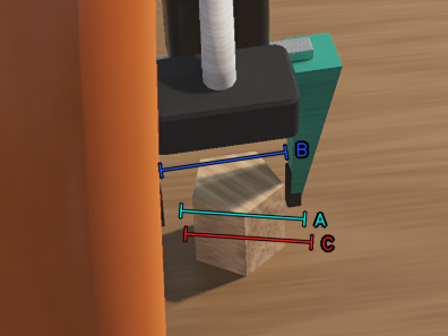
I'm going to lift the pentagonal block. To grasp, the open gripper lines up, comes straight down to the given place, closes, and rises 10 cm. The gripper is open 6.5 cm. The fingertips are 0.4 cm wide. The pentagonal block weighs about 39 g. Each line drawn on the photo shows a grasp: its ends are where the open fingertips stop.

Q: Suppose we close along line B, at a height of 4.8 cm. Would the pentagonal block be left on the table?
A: Yes.
